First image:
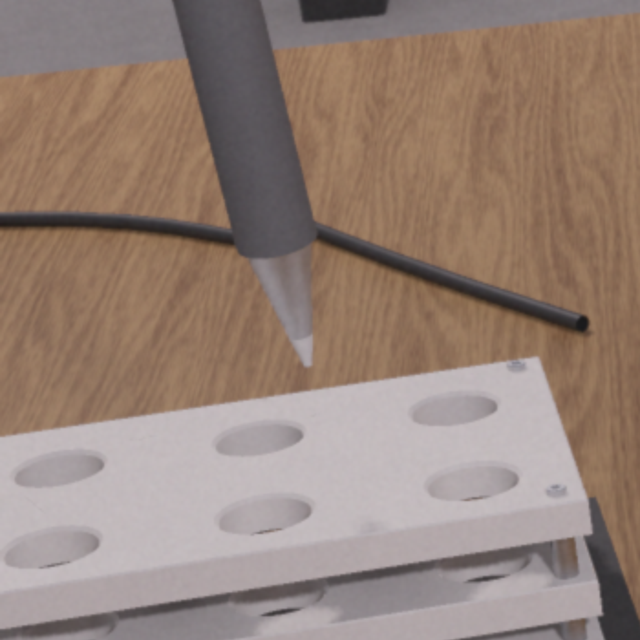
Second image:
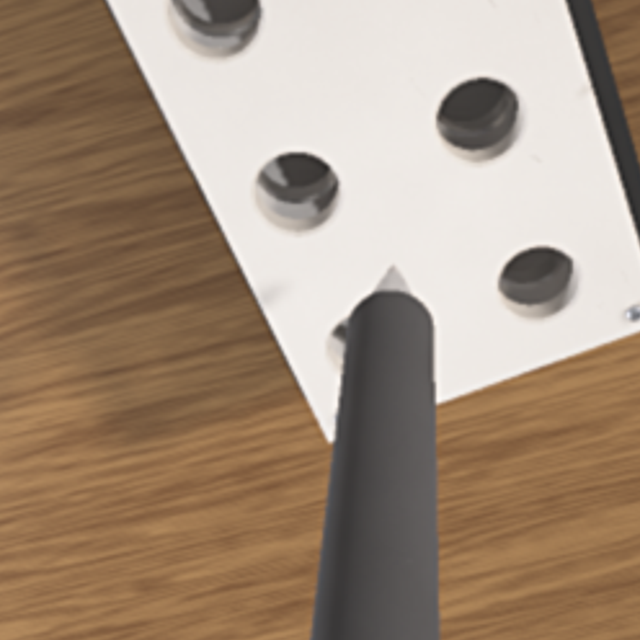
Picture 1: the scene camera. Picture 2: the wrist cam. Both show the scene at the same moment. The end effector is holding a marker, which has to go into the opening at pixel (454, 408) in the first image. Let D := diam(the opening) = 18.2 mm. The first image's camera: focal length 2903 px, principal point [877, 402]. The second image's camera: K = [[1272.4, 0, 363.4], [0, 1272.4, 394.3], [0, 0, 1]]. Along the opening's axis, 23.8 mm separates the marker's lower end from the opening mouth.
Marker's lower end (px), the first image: [308, 365]
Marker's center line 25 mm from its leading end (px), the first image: [279, 251]
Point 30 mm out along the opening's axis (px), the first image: [435, 275]
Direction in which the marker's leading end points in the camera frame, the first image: [0.13, 0.88, 0.45]
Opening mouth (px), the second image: [539, 285]
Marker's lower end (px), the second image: [393, 268]
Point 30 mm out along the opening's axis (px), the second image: [564, 352]
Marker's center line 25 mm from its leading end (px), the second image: [390, 324]
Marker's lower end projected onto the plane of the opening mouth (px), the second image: [385, 218]
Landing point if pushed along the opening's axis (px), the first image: [325, 474]
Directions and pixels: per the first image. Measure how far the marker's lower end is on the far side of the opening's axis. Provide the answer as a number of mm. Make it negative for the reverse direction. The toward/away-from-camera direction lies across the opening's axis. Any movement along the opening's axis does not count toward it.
-26.4
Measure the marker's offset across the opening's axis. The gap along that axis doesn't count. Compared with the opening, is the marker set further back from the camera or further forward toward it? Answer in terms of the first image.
Further forward
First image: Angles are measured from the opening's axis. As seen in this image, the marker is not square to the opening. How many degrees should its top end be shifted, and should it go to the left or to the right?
4 degrees, to the right
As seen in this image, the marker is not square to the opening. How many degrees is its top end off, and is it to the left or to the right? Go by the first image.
4 degrees, to the left
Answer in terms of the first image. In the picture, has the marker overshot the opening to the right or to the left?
It has overshot to the left.
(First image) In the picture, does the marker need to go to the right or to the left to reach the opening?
It needs to go to the right.
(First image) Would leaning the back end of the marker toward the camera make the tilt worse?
Yes
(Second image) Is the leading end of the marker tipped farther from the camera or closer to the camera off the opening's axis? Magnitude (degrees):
4° farther
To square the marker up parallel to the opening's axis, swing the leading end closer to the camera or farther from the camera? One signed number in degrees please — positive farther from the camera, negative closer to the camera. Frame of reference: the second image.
-4
